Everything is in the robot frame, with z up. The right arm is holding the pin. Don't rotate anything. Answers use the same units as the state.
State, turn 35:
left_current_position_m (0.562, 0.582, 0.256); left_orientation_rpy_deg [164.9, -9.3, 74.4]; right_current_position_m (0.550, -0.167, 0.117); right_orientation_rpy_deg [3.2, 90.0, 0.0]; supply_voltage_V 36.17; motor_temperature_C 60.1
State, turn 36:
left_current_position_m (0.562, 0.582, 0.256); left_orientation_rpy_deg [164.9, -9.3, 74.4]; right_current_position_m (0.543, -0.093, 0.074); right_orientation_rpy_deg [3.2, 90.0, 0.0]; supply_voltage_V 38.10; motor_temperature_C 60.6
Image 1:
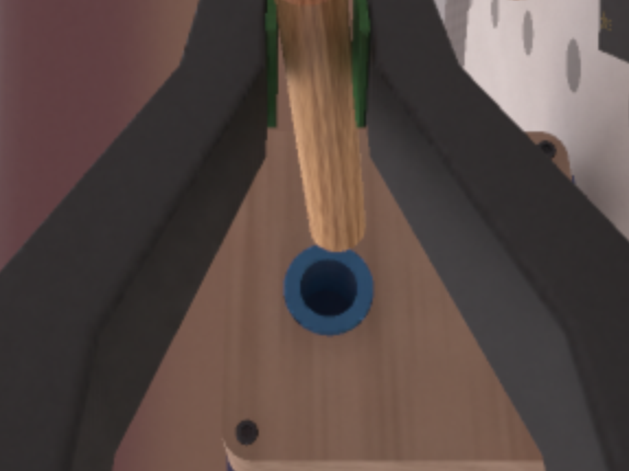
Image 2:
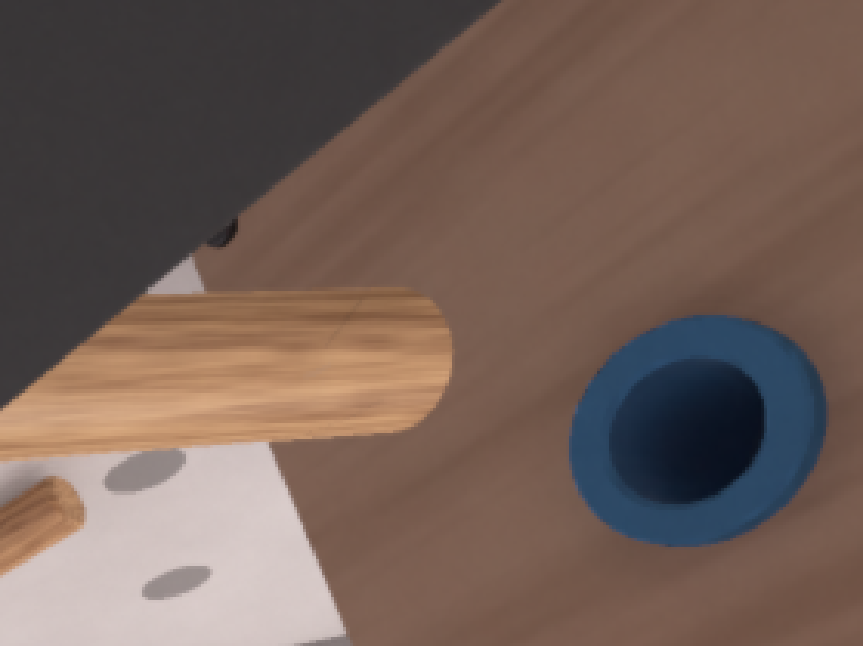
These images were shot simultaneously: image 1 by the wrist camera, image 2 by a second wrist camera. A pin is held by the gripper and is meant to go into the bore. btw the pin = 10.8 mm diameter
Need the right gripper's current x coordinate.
0.543 m
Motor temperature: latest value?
60.6 C
